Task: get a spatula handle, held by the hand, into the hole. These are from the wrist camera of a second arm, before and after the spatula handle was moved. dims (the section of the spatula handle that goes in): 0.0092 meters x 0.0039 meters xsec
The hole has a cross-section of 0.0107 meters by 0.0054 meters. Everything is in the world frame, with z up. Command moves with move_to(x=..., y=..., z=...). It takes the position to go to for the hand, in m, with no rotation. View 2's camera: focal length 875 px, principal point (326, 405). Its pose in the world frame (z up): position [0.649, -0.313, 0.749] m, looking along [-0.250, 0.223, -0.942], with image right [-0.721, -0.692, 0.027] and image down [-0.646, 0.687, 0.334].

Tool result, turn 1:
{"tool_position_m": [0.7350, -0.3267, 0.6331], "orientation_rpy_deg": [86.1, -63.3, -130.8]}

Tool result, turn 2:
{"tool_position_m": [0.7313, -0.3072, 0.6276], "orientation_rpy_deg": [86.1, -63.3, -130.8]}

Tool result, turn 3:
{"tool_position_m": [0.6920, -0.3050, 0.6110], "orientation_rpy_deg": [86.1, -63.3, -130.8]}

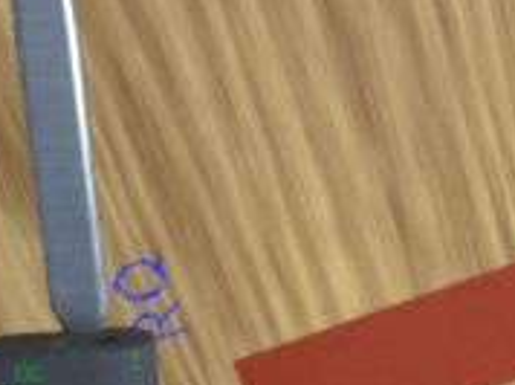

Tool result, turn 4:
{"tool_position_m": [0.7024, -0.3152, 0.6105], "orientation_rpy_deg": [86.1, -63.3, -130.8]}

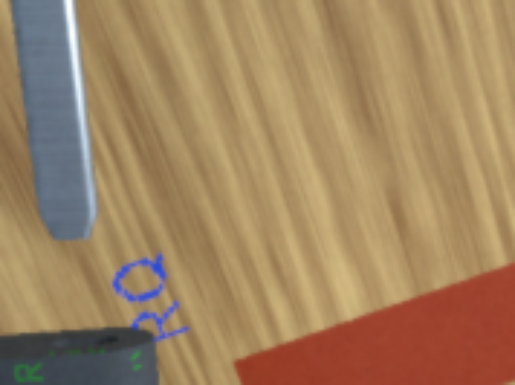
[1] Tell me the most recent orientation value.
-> [86.1, -63.3, -130.8]
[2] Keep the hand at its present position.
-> move_to(x=0.7024, y=-0.3152, z=0.6105)
